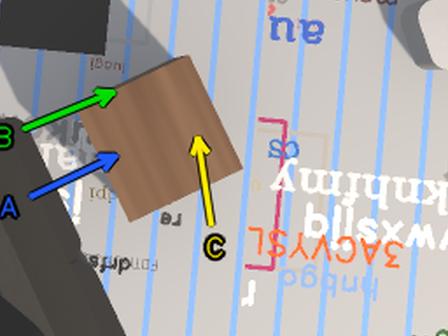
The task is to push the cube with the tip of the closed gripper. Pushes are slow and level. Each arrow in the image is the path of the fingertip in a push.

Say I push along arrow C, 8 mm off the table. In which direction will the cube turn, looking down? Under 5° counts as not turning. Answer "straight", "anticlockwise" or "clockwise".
anticlockwise
